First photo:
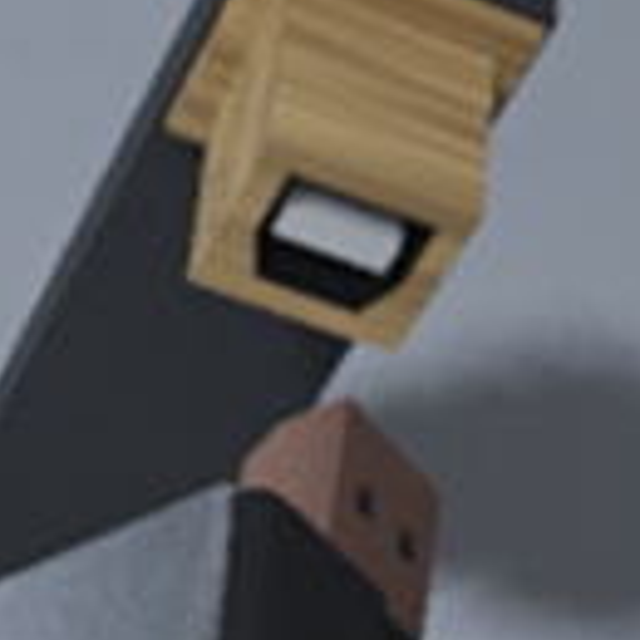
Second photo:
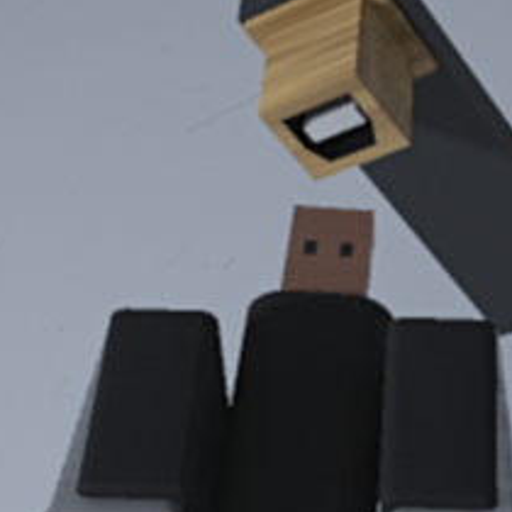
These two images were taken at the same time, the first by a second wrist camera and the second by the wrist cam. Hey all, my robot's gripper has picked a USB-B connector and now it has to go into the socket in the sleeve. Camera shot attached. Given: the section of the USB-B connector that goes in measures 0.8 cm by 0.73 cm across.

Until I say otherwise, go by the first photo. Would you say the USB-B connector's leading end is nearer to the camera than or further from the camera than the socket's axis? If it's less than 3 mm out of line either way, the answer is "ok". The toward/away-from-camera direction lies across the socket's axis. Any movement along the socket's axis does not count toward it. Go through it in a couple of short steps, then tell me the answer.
The first photo: tip at [337, 466], socket at [335, 249]
The second photo: tip at [335, 230], socket at [334, 130]
Let g be the gap along the axis, d the offset away from the first photo's camera, and s the offset to the right in the first photo
s ≈ 1.2 mm
In the first photo it looks 10.8 mm out along the axis: 0.69 g + 0.72 d = 10.8
In the second photo it looks 1.0 mm across the axis (right is positive): 0.82 d + 0.57 s = 1.0
Solving: g = 15.3 mm, d = 0.4 mm
Answer: ok
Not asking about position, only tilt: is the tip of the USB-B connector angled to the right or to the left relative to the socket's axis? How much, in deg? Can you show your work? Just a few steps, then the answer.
Tip at [337, 466]
10 mm back along its center line: [314, 615]
If it were straight, that would be at [322, 619]
The difference has a component of 8.4 px to the left
At about 20.85 px/mm, that's 8.4 / 20.85 = 0.4 mm
Its rear end leans asin(0.4 / 10) = 2° that way, so its tip points to the right
Answer: Right, 2°
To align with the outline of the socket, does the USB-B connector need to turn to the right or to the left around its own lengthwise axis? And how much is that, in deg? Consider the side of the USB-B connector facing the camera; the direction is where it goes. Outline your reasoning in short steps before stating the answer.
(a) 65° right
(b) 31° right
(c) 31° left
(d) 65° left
Across its tip, its midline runs from [279, 491] to [396, 441]
Matched to the socket, that would run from [308, 510] to [366, 421]
So it's rolled about 31° to the right
Answer: c
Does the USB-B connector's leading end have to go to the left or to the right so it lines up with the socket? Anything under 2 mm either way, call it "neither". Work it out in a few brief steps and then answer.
Tip at [337, 466], socket at [335, 249]
Gap along the axis ≈ 15.2 mm
Pushed straight in, it lands at [357, 257]
Its miss has a component of 22.5 px to the right
Scale that way ≈ 18.84 px/mm
Offset = 22.5 / 18.84 = 1.2 mm
Answer: neither
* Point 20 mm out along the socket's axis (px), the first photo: [306, 530]
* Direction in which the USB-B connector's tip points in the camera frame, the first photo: [0.06, -0.74, 0.67]
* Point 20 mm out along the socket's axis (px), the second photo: [321, 269]
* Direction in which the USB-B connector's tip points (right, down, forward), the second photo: [0.08, -0.77, 0.64]
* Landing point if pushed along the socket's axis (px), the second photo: [344, 126]
